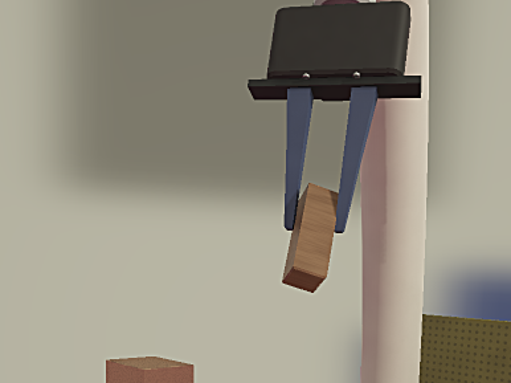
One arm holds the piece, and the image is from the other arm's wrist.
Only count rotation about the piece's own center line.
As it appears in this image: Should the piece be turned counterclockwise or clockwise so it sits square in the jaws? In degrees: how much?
Counterclockwise, 29°
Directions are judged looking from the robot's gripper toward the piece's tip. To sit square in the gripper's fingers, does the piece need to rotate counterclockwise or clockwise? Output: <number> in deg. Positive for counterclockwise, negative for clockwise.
-29
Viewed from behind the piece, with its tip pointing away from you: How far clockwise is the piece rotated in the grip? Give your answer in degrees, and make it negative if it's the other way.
-29
